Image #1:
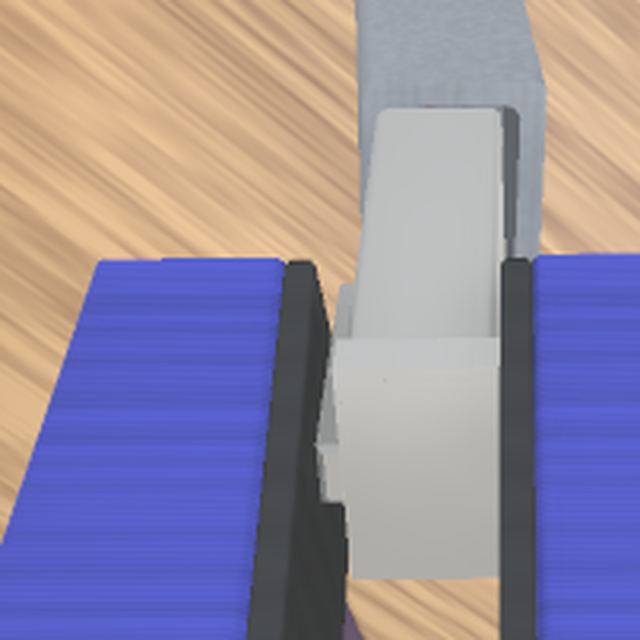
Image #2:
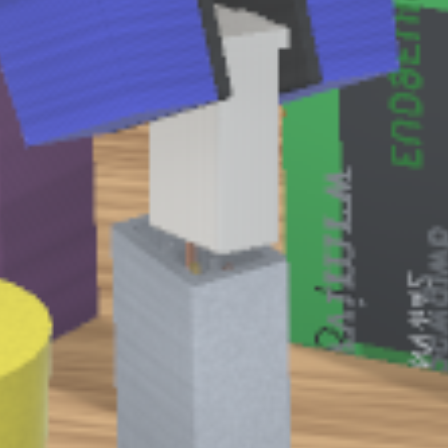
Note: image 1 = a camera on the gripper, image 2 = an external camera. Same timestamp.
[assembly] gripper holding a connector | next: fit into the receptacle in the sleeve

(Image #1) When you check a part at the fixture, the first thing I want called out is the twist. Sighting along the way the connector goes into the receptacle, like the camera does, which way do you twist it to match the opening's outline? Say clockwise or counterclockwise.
clockwise

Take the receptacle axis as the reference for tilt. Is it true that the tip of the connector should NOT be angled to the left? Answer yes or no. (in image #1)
no

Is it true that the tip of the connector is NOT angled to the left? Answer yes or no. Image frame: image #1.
yes

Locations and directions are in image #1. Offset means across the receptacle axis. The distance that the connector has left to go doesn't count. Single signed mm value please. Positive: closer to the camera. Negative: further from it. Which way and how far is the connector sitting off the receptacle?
2

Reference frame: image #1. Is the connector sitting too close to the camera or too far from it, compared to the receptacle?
Too close

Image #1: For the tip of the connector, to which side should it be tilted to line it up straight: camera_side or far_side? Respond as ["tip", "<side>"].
["tip", "far_side"]
